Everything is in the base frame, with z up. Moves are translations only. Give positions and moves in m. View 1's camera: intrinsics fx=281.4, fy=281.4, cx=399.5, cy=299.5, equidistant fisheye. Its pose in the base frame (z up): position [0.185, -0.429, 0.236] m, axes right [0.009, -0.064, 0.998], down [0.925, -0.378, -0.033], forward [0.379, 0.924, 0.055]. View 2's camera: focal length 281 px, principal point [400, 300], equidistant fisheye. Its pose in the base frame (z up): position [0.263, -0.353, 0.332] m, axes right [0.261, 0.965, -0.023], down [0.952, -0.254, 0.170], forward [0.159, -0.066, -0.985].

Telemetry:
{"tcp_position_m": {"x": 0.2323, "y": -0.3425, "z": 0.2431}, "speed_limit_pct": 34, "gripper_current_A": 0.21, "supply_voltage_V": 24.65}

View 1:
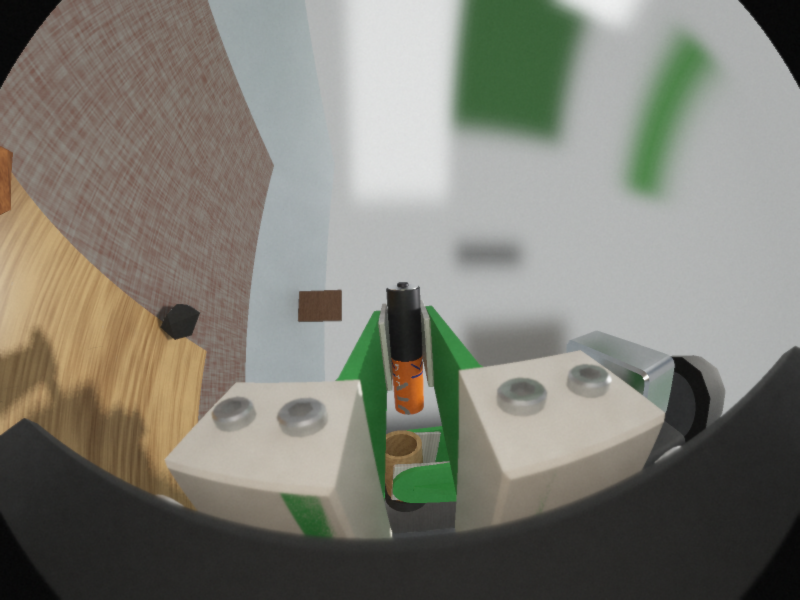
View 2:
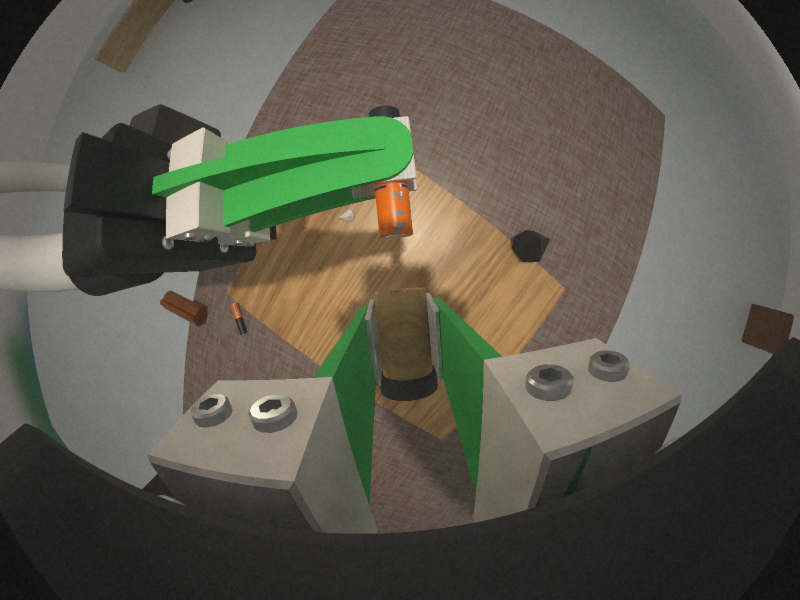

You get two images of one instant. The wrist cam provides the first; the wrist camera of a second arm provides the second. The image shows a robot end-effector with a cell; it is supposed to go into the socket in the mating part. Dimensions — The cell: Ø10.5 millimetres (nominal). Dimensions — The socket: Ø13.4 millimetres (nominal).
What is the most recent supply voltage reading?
24.65 V
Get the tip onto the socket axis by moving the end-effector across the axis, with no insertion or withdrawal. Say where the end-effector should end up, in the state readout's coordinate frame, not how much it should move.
{"x": 0.2325, "y": -0.3434, "z": 0.2379}
